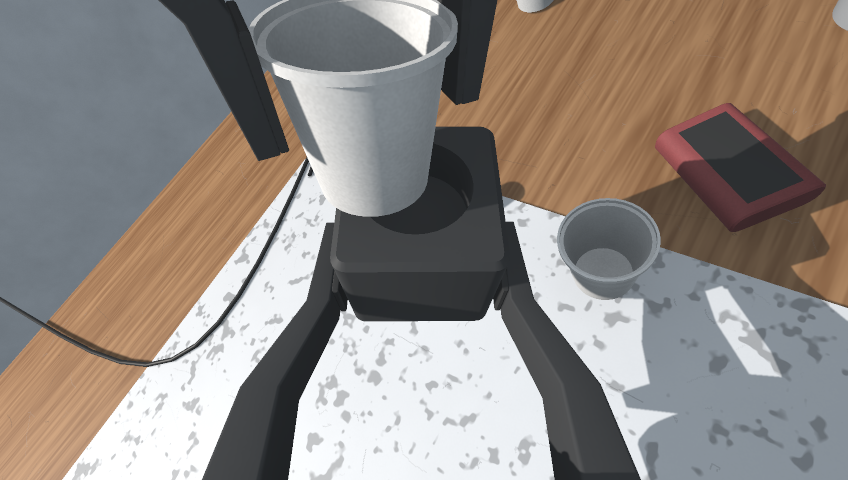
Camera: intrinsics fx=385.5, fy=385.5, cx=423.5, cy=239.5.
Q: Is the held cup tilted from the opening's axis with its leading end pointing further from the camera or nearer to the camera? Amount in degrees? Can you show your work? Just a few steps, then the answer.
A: Leading end at (374, 177)
30 mm back along its center line: (359, 62)
If it were straight, that would be at (357, 77)
The difference has a component of 16.7 px further from the camera
At about 3.37 px/mm, that's 16.7 / 3.37 = 5.0 mm
Its tail end leans asin(5.0 / 30) = 10° that way, so its leading end points nearer to the camera
So: Nearer, 10°
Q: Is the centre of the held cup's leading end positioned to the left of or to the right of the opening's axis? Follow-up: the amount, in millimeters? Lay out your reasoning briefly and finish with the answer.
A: Leading end at (374, 177), opening at (415, 184)
Gap along the axis ≈ 3.2 mm
Pushed straight in, it lands at (376, 185)
Its miss has a component of 39.5 px to the left
Scale that way ≈ 3.78 px/mm
Offset = 39.5 / 3.78 = 10.4 mm
So: Left, 10.4 mm
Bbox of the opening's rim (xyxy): [357, 141, 473, 233]
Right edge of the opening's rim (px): (472, 179)
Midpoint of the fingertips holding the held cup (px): (366, 110)
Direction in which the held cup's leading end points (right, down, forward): [0.00, 0.63, 0.78]
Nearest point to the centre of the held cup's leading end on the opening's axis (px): (415, 176)
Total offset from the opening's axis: 10.5 mm
